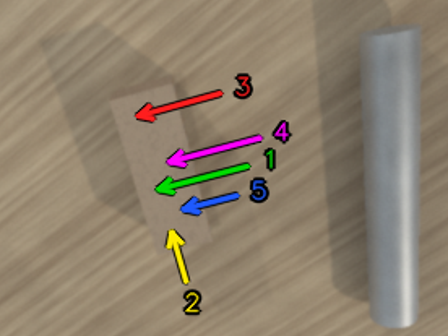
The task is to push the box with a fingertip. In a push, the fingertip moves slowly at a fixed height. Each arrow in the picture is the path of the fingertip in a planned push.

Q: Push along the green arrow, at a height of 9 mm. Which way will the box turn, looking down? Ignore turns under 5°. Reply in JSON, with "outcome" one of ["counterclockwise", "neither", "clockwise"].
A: {"outcome": "clockwise"}

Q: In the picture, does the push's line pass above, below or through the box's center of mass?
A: Below it

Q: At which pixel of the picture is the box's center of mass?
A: (164, 167)

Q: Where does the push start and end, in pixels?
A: From (247, 166) to (158, 189)
